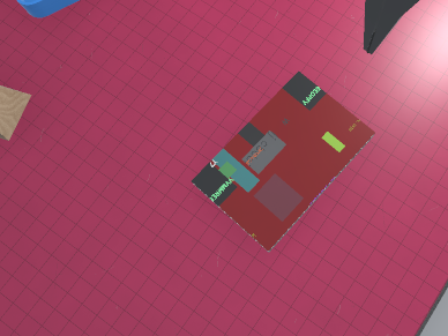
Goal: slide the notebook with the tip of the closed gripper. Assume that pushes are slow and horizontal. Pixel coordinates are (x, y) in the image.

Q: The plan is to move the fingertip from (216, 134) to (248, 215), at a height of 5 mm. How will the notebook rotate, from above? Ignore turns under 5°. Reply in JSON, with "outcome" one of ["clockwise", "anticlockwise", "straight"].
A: {"outcome": "anticlockwise"}
